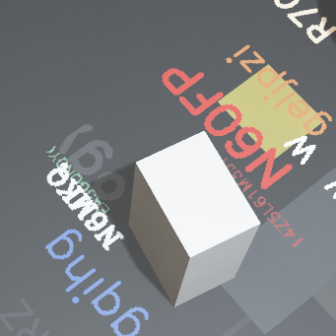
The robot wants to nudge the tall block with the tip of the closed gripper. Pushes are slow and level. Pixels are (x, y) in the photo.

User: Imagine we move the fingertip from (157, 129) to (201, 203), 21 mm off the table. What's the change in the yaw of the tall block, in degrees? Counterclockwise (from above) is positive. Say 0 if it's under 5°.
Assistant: -34
